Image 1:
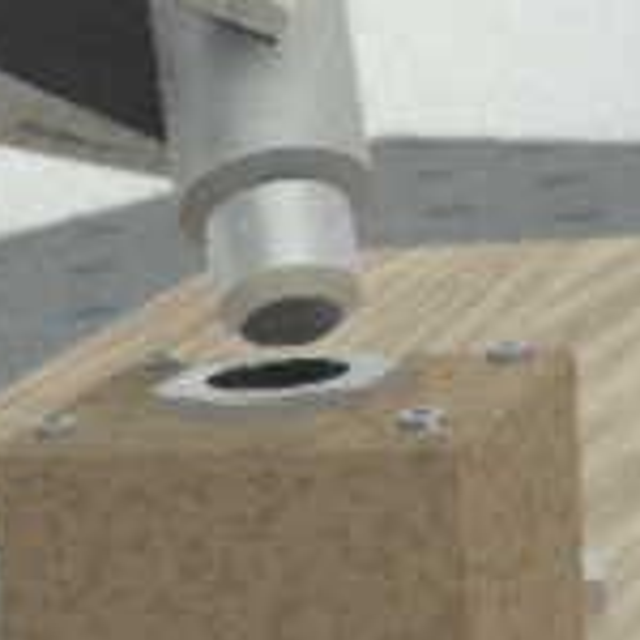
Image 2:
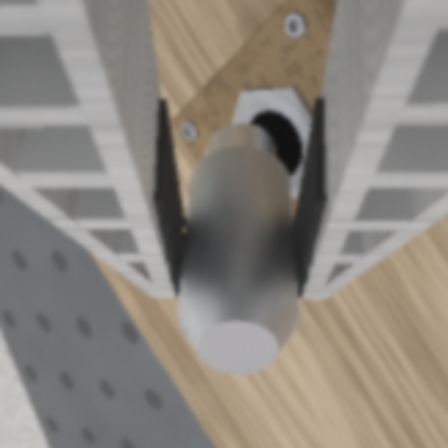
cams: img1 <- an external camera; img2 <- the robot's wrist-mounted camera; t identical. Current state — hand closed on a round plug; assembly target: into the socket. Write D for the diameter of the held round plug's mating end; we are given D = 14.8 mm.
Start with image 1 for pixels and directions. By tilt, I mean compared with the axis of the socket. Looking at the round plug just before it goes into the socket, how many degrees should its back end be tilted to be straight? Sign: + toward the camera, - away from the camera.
+39.4°

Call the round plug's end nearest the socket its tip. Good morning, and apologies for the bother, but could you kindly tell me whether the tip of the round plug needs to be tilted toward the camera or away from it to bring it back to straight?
Away

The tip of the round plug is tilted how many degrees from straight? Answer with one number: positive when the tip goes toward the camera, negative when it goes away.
+39.4°

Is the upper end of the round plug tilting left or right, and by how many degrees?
Left, 3.7 degrees

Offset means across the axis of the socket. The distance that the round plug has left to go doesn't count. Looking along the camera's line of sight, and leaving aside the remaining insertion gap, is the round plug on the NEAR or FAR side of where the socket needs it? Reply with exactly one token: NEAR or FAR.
NEAR

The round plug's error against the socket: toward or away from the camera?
Toward

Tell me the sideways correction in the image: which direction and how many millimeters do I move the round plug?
Left, 1.7 mm

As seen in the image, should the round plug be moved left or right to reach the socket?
Left

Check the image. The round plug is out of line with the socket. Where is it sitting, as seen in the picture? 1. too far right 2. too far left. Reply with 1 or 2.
1
